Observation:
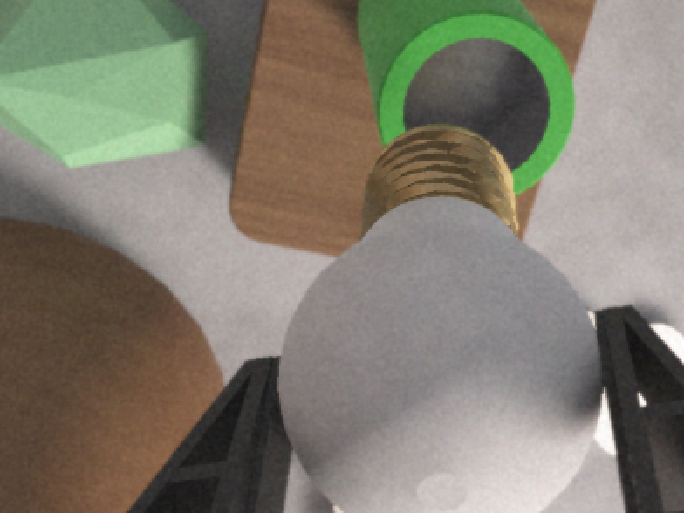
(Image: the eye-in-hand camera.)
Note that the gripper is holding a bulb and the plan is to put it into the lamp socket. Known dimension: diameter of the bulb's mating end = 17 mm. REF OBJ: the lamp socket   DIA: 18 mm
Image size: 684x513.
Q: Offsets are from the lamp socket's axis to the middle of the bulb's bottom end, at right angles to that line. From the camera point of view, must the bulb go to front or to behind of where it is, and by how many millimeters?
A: To front, 3 mm
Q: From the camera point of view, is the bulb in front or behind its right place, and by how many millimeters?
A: Behind, 3 mm
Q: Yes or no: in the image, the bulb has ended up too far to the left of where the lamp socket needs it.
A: Yes
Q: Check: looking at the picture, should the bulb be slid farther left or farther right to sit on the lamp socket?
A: Farther right
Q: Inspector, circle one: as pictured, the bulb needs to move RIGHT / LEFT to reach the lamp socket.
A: Right
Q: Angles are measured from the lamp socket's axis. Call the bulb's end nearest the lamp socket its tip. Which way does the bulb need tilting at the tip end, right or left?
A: Left
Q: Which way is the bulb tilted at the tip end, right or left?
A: Right
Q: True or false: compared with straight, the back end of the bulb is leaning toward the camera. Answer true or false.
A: false
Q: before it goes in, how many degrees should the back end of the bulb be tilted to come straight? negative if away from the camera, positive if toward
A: +6°
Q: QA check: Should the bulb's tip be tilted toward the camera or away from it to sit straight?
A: The tip should be tilted 6° away from the camera.
